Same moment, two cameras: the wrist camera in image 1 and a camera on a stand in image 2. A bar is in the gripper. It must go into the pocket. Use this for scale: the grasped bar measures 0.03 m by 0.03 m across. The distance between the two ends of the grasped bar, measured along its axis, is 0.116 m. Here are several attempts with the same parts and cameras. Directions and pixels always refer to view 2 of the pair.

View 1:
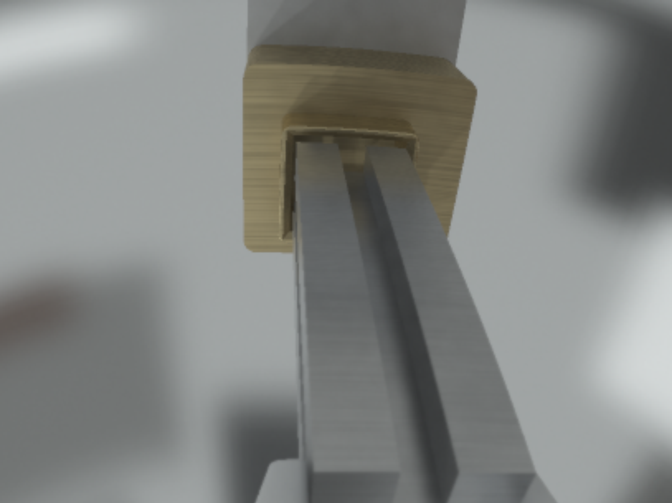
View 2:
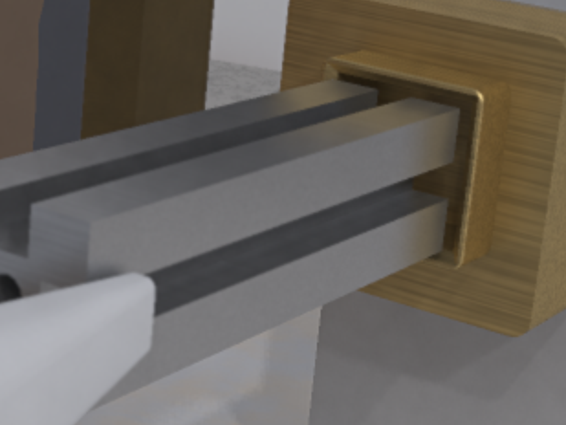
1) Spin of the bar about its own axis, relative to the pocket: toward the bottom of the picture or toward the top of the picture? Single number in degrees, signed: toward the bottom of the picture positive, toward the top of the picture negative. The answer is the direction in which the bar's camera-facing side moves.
0
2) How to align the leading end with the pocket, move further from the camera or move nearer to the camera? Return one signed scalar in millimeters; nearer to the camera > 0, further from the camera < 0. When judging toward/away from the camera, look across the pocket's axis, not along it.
0
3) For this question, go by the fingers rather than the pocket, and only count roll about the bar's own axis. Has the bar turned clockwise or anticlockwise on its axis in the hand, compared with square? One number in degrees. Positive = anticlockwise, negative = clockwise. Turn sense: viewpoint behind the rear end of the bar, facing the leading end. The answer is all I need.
0
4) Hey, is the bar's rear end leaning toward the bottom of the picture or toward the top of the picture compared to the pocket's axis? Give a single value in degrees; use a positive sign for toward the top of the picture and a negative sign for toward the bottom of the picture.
0
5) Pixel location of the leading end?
(386, 164)

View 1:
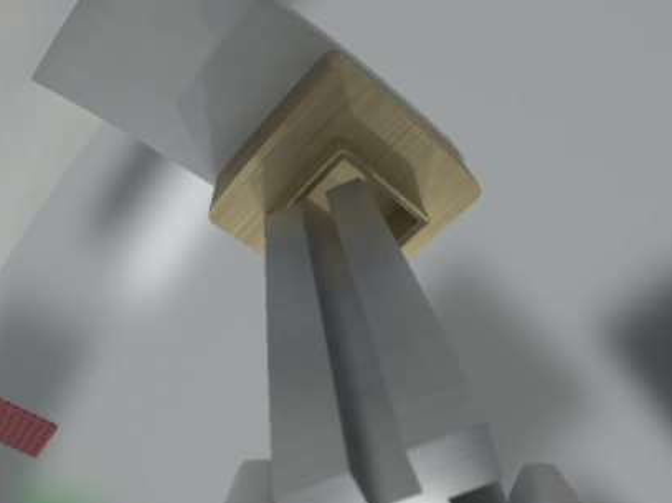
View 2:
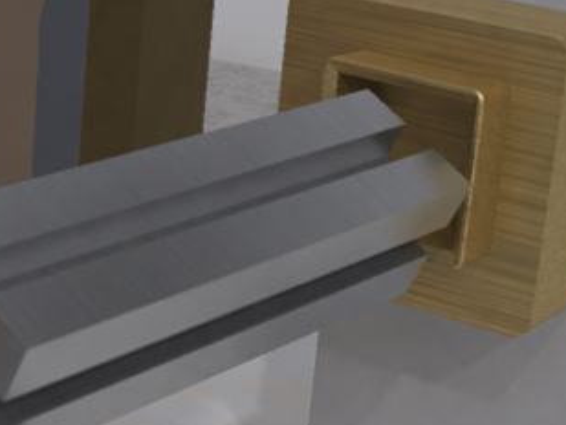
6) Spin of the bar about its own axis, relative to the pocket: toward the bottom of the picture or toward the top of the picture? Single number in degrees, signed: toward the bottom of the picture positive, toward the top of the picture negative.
+26
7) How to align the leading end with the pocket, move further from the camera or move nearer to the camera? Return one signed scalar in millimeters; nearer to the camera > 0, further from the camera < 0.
-1
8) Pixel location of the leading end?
(386, 191)

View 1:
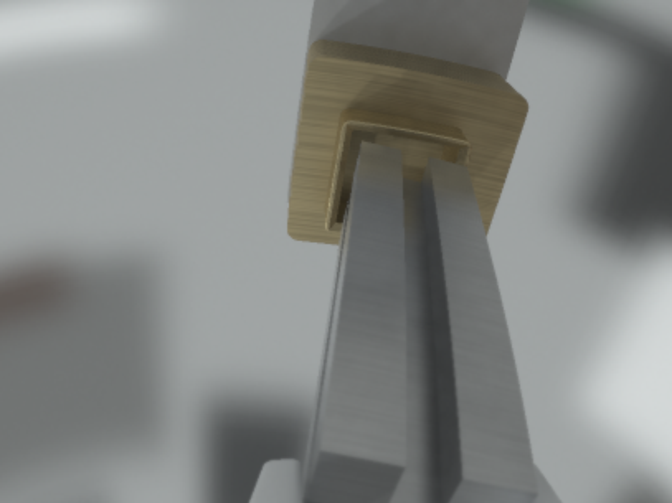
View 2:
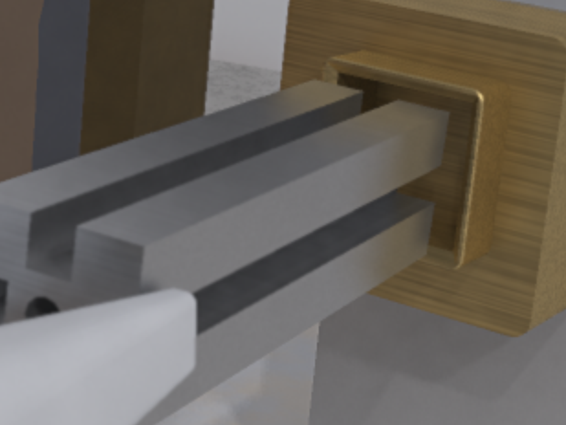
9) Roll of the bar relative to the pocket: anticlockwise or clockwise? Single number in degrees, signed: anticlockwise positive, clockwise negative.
-2
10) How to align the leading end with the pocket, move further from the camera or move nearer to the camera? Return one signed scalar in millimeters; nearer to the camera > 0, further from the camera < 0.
+1
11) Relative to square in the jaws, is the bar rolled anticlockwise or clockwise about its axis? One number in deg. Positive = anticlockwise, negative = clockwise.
-6
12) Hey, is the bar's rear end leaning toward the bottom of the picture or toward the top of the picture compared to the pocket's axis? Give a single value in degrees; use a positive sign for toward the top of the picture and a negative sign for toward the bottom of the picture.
-3
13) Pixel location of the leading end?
(370, 166)

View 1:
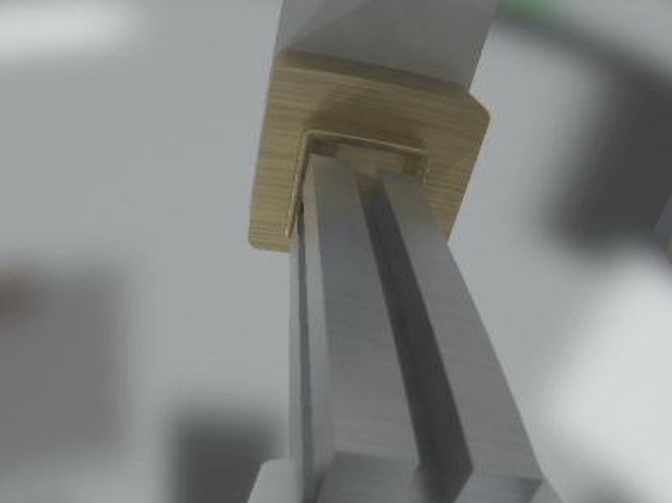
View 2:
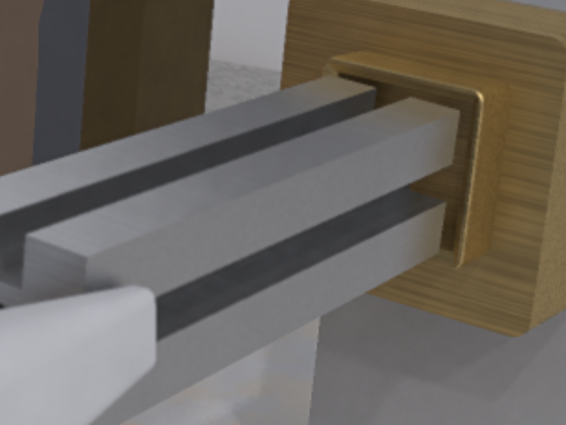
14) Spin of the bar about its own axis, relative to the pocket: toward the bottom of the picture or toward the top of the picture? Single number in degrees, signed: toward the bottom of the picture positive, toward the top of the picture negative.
+2
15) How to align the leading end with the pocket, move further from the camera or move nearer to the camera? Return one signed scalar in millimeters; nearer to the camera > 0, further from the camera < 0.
-3
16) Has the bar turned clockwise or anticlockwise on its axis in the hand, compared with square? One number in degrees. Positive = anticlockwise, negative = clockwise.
-9
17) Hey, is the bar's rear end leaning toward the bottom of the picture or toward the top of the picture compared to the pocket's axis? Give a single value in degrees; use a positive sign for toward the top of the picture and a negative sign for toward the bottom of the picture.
-2
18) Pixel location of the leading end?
(383, 163)
